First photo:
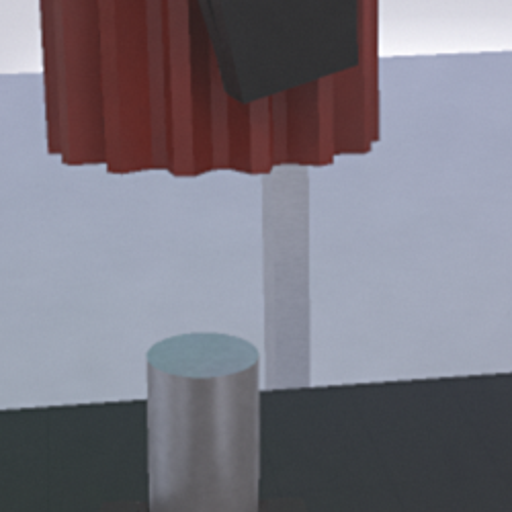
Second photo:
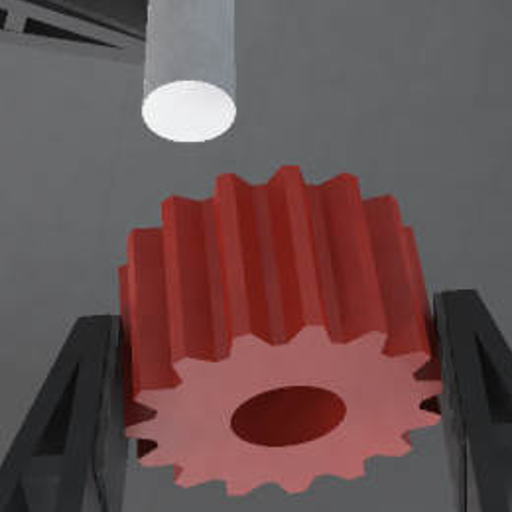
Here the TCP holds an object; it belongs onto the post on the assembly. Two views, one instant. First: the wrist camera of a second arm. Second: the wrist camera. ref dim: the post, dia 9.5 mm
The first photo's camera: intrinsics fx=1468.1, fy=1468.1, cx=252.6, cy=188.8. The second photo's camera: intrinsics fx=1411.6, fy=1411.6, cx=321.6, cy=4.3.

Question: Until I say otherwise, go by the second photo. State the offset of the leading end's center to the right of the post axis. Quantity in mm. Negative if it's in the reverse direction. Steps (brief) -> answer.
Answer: Leading end at (267, 260), post at (189, 112)
Gap along the axis ≈ 16.2 mm
Pushed straight on, it lands at (264, 132)
Its miss has a component of 75.1 px to the right
Scale that way ≈ 9.64 px/mm
Offset = 75.1 / 9.64 = 7.8 mm
Final answer: 7.8

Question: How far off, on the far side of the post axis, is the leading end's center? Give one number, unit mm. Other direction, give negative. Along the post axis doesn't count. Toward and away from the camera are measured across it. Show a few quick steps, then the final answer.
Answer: The second photo: leading end at (267, 260), post at (189, 112)
The first photo: leading end at (213, 142), post at (202, 354)
Let g be the gap along the axis, d the offset away from the second photo's camera, and s the offset to the right in the second photo
s ≈ 7.8 mm
In the second photo it looks 14.2 mm out along the axis: 0.75 g + 0.66 d - 0.02 s = 14.2
In the first photo it looks 1.2 mm across the axis (right is positive): 0.96 d - 0.26 s = 1.2
Solving: g = 16.2 mm, d = 3.4 mm
Final answer: 3.4

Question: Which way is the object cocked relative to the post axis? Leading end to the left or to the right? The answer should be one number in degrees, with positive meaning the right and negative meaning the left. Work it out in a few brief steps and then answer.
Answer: Leading end at (267, 260)
10 mm back along its center line: (279, 349)
If it were straight, that would be at (270, 350)
The difference has a component of 9.2 px to the right
At about 10.9 px/mm, that's 9.2 / 10.9 = 0.8 mm
Its back end leans asin(0.8 / 10) = 5° that way, so its leading end points to the left
Final answer: -5
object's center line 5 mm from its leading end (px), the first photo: (212, 85)
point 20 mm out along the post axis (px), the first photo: (200, 125)
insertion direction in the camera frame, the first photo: [0.00, 0.96, 0.29]
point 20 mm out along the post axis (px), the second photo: (185, 274)
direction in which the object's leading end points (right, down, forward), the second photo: [-0.14, -0.70, 0.71]
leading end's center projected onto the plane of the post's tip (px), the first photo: (215, 316)

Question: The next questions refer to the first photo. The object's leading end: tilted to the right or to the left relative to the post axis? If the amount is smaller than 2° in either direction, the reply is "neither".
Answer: neither

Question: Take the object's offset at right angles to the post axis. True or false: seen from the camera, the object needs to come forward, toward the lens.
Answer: True

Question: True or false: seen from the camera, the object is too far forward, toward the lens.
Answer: False
